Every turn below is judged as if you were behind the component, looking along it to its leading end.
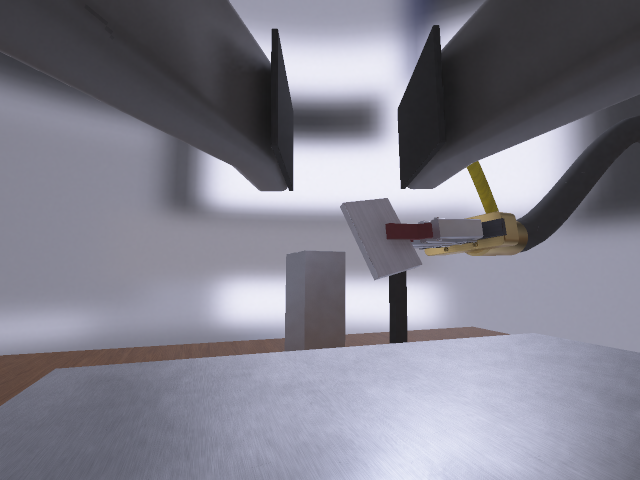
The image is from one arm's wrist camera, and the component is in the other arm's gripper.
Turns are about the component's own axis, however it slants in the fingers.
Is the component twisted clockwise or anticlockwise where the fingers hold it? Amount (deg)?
Clockwise, 18°
